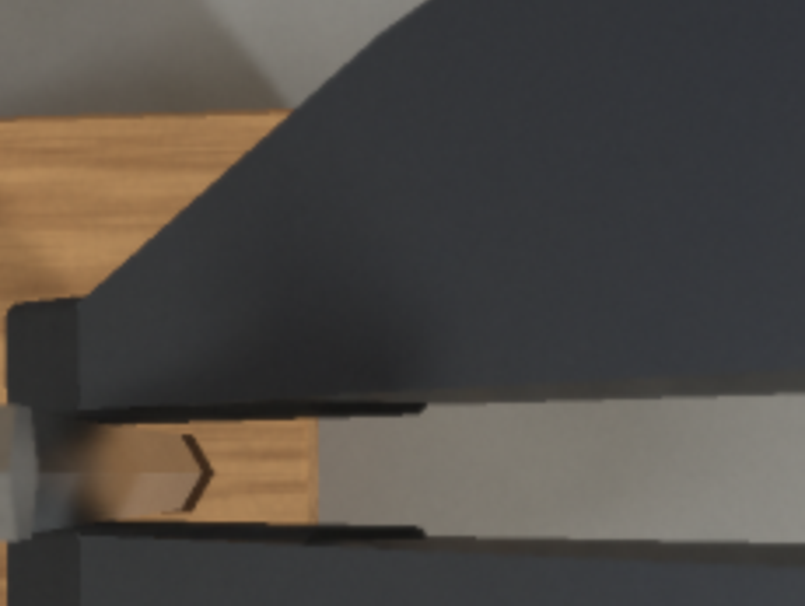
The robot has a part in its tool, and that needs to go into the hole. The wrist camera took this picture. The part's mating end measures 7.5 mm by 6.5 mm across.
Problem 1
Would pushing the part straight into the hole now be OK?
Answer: Yes. It's lined up and straight, so guide it straight in.

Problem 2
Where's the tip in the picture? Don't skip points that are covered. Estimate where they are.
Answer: (160, 472)

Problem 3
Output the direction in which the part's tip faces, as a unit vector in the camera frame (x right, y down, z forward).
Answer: [0.13, -0.03, 0.99]

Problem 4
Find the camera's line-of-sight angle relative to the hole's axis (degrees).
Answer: 6.8

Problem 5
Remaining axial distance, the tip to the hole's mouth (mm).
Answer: Unclear when looking along the axis: about 0 to 13 mm. A side view would settle it.

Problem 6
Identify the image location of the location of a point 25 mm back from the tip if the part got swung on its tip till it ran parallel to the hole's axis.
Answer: (120, 472)

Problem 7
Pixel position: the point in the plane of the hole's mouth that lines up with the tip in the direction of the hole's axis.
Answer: (171, 472)
